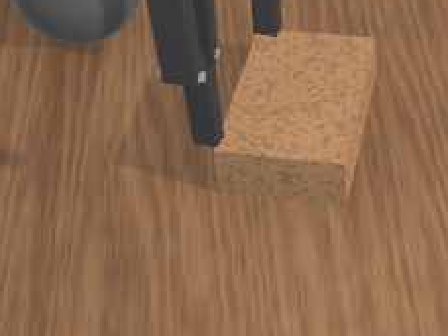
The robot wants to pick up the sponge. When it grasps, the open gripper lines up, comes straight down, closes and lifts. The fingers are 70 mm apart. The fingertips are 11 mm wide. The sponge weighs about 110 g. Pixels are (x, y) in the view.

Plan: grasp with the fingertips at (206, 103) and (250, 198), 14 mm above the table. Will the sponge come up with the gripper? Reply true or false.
false
